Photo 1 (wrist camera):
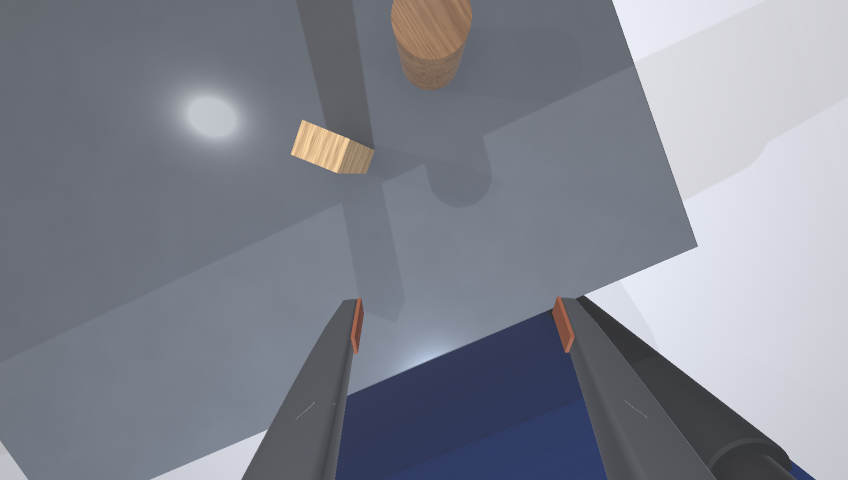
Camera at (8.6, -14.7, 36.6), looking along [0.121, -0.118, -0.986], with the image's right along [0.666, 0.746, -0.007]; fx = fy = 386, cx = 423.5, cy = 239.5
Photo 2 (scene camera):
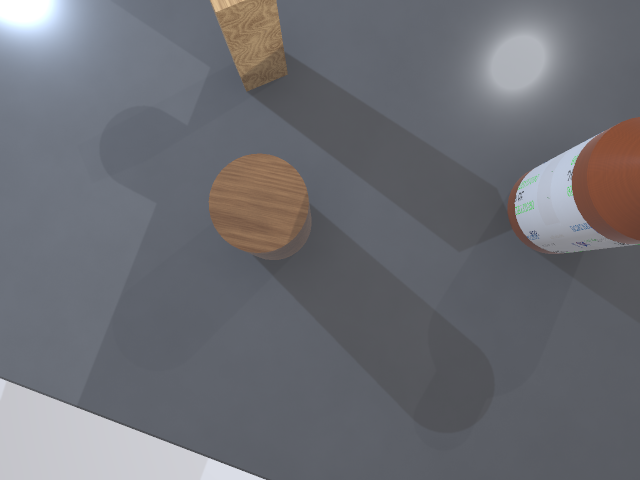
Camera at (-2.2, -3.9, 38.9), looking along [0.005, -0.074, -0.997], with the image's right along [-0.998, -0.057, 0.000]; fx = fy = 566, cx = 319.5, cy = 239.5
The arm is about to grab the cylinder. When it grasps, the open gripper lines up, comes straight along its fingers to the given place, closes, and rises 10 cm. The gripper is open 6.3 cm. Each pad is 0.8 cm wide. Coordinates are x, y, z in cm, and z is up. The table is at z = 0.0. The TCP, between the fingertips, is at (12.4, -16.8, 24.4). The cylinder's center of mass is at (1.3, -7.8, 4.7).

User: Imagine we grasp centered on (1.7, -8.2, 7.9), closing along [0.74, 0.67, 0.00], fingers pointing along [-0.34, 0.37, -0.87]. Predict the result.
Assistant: It's held firmly, and lifts cleanly.
